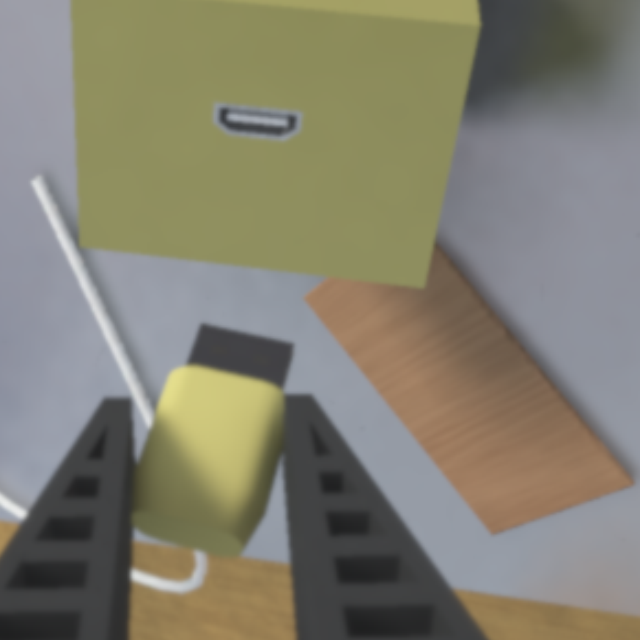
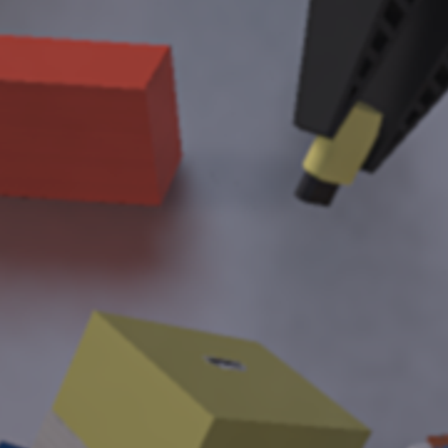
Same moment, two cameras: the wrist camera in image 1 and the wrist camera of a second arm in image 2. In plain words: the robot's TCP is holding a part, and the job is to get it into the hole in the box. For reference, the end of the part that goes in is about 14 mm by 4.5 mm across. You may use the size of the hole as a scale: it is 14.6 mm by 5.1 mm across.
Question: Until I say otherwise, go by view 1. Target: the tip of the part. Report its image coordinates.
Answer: (247, 341)
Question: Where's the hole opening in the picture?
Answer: (257, 122)
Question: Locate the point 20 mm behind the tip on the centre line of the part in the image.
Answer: (210, 458)
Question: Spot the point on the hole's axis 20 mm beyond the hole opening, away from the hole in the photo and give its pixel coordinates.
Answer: (245, 187)
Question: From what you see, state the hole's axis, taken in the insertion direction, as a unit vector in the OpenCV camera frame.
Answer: [0.14, -0.60, 0.79]
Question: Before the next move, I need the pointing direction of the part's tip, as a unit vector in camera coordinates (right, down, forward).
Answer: [0.28, -0.69, 0.67]
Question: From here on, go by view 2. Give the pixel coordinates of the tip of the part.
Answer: (313, 201)
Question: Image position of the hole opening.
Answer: (226, 364)
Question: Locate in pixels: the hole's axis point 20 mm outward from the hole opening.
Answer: (253, 307)
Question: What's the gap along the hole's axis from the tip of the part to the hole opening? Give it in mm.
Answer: 56.8 mm
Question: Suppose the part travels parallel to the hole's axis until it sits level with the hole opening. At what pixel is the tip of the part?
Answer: (235, 364)
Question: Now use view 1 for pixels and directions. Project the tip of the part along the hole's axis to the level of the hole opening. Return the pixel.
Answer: (278, 122)
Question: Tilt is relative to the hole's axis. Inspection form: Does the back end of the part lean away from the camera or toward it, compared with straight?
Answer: The back end leans 9.1° away from the camera.
